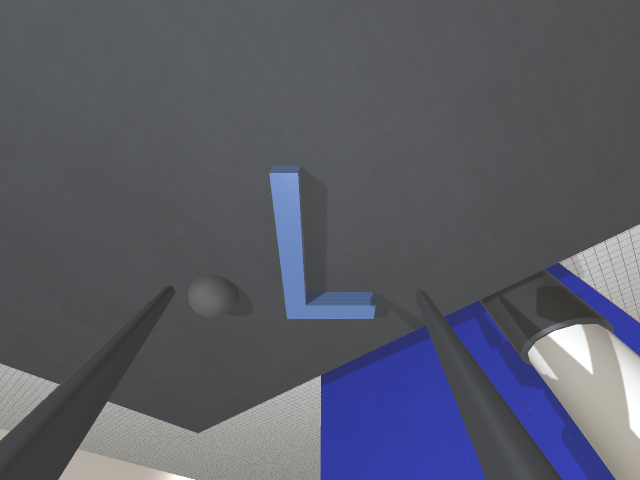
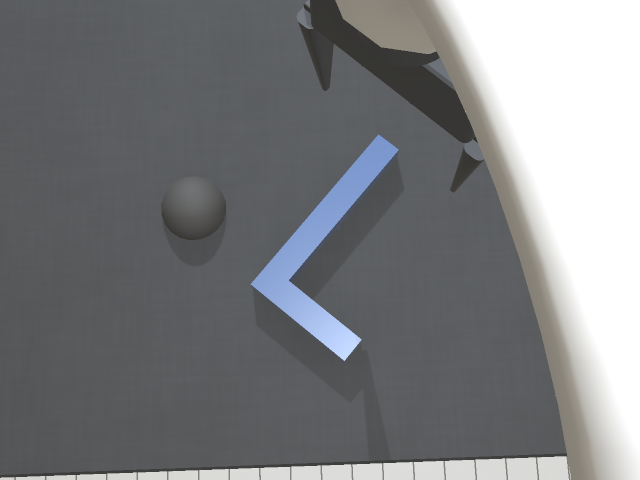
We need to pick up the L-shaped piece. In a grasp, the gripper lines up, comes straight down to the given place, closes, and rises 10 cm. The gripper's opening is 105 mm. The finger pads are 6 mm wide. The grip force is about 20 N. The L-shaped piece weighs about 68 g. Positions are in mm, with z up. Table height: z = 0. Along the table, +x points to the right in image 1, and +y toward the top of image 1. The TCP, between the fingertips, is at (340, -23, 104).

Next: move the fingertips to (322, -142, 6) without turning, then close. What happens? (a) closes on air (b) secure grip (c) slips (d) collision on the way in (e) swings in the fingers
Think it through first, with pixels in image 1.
Open fingertips: (243, 305) and (343, 307)
Their height above the table: 6 mm
Way in: a finger hits the L-shaped piece at (347, 314).
Answer: d
